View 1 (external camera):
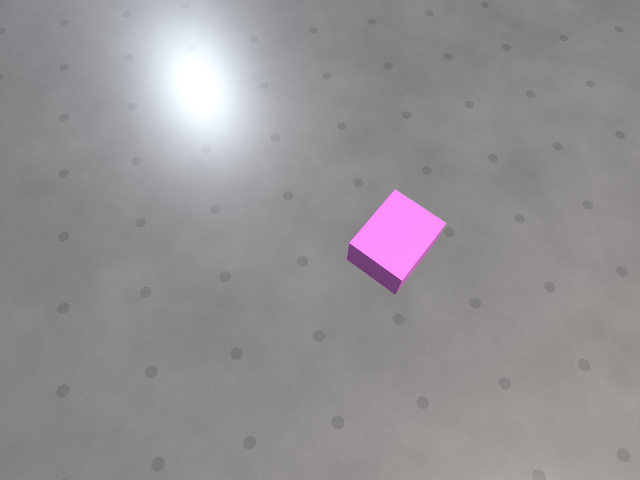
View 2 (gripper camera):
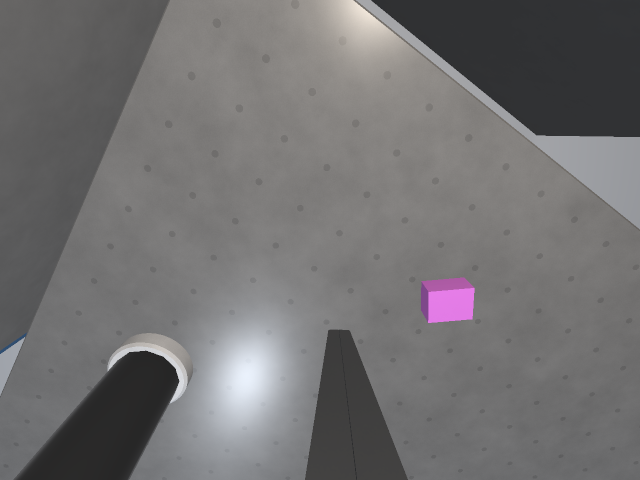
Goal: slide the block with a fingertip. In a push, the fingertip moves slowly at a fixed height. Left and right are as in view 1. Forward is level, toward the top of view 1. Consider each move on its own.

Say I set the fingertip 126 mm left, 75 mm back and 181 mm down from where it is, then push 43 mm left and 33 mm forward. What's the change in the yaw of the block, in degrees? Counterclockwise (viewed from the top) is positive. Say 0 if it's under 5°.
-45

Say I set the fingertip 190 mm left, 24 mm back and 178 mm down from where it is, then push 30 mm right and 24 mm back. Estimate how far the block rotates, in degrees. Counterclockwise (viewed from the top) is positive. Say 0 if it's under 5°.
37

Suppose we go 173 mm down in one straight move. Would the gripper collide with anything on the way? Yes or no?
No

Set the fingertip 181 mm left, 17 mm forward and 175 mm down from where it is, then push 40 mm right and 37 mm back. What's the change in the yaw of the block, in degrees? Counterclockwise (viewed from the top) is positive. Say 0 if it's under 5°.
-29

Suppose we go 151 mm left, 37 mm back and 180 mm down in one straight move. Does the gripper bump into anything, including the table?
Yes.

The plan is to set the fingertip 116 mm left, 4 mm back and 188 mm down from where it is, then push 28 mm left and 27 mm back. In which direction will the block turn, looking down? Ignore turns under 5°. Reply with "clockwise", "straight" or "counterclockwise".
clockwise

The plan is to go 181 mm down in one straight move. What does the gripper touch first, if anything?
Nothing

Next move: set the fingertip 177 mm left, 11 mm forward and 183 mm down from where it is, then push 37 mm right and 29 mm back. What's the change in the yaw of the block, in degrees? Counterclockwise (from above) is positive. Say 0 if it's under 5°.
-33

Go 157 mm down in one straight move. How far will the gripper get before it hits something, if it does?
All the way

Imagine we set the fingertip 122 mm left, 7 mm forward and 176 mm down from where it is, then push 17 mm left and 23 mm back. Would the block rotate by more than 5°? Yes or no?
No

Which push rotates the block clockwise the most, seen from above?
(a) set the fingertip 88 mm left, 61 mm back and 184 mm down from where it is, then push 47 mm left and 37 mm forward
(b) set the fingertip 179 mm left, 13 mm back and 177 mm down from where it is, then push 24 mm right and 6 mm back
(b)
